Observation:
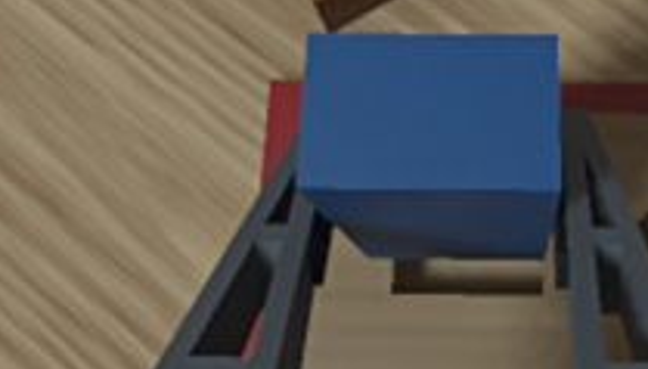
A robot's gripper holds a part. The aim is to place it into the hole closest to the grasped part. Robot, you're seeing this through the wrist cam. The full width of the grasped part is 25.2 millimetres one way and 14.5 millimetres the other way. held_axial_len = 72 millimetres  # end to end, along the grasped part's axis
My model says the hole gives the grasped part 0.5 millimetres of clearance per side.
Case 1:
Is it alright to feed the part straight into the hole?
Yes. It's lined up and straight, so slide it straight in.
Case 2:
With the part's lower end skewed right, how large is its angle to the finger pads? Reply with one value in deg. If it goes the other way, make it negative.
0.0
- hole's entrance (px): (467, 245)
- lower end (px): (457, 204)
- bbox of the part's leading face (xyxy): [368, 151, 544, 260]
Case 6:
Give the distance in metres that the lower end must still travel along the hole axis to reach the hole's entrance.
Can't tell exactly when looking along the axis: about 0.0380 to 0.0640 m. A look from the side would settle it.
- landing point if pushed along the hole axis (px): (467, 244)
